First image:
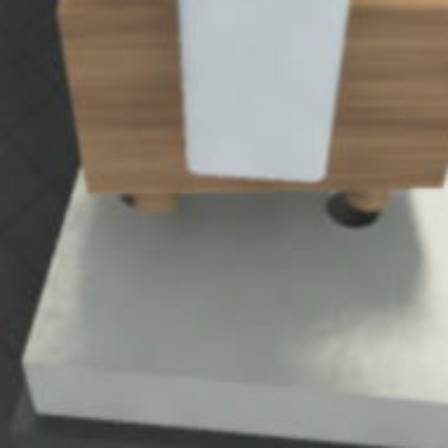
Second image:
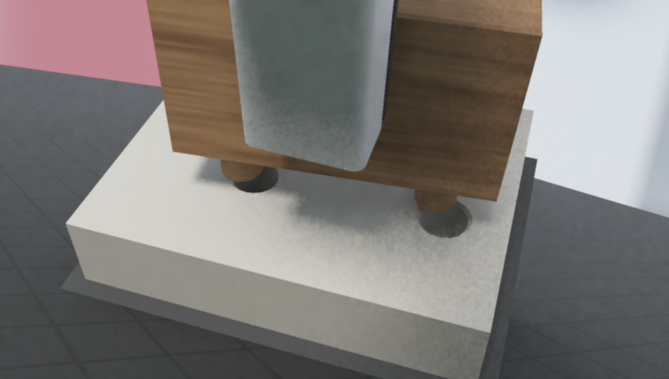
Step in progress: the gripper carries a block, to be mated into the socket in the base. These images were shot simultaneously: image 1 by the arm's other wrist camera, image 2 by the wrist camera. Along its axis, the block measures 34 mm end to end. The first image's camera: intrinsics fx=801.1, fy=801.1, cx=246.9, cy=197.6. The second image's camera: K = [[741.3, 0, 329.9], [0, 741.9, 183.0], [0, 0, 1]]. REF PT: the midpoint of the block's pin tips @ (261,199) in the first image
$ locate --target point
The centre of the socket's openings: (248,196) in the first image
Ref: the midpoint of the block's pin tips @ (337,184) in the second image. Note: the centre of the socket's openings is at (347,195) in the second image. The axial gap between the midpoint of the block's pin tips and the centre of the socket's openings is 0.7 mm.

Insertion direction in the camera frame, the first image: [-0.06, 0.67, 0.74]
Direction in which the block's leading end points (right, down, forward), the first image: [-0.03, 0.70, 0.72]
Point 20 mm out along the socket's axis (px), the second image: (349,84)
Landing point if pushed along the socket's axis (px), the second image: (336,187)
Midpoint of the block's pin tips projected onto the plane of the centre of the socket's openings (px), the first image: (261,203)
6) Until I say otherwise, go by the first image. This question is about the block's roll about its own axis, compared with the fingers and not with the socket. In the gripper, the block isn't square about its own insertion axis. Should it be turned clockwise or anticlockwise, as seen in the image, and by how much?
clockwise, 7°
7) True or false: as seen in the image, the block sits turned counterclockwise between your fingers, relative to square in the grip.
True
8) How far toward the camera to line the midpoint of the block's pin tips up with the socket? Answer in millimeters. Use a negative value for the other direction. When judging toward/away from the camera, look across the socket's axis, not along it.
-1.0
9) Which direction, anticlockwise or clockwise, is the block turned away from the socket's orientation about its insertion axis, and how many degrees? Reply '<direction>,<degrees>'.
anticlockwise,7
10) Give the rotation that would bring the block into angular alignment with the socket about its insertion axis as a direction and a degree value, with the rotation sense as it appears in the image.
clockwise 7 deg
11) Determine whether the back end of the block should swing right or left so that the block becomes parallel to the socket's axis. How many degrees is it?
2 degrees right
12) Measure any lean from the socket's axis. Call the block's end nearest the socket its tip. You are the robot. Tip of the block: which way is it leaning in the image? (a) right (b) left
a
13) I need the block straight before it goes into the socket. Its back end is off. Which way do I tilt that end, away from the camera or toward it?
Toward the camera.
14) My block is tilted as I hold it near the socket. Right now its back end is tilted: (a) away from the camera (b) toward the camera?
a
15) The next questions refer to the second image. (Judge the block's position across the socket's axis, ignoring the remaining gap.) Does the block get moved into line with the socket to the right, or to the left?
right
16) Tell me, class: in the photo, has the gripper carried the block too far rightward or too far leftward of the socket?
It has carried it too far leftward.
